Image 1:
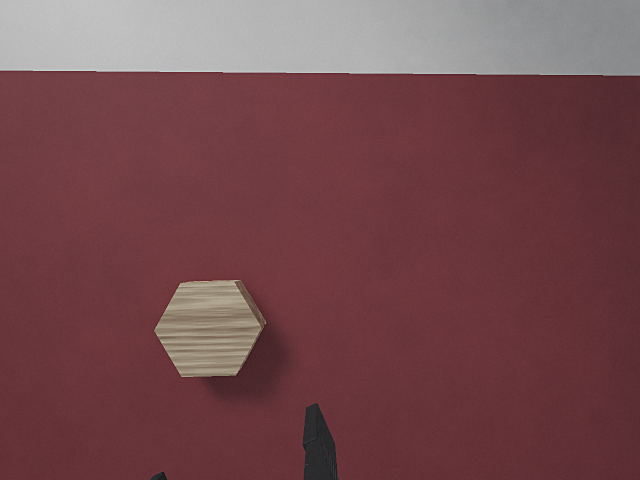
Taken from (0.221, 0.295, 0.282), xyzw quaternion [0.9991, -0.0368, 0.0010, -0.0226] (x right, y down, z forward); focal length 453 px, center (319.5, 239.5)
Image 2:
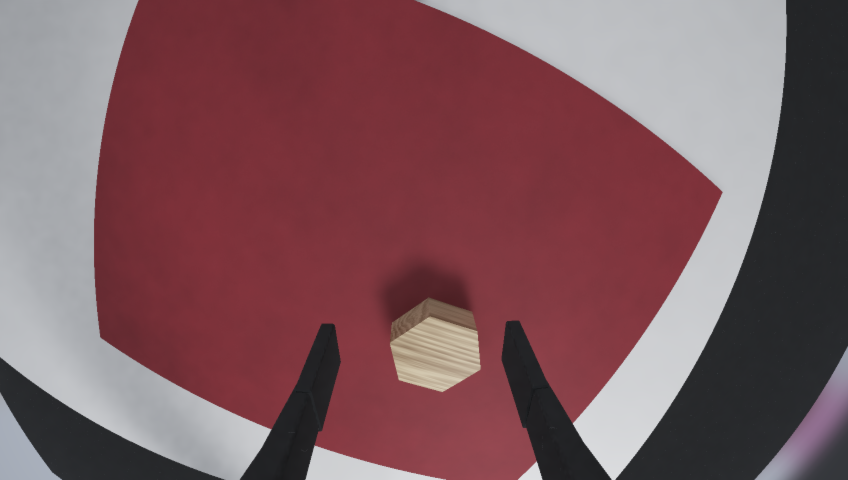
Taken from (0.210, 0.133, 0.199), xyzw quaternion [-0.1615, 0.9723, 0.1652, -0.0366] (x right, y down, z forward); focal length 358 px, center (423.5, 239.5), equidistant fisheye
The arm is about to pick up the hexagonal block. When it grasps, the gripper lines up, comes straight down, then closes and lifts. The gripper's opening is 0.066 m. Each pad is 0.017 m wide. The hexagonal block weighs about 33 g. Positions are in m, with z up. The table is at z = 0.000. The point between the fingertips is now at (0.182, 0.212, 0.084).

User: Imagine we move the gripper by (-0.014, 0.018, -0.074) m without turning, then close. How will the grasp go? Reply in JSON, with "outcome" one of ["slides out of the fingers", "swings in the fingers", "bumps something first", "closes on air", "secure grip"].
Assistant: {"outcome": "slides out of the fingers"}

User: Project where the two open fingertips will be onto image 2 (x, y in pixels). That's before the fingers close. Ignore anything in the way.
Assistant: (376, 300) and (484, 298)

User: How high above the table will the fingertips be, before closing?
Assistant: 0.010 m

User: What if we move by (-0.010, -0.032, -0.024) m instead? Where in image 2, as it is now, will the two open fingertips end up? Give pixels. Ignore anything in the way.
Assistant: (387, 258) and (539, 255)

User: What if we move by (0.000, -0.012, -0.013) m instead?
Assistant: (350, 302) and (509, 299)

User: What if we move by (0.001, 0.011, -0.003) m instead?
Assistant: (332, 357) and (488, 355)

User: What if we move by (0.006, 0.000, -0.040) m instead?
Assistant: (341, 292) and (474, 291)

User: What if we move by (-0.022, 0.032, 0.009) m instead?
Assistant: (370, 422) and (520, 416)

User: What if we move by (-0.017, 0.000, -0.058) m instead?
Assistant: (388, 289) and (508, 287)

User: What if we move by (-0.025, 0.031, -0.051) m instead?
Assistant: (385, 343) and (500, 340)

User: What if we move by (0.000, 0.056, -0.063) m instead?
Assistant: (338, 352) and (443, 352)
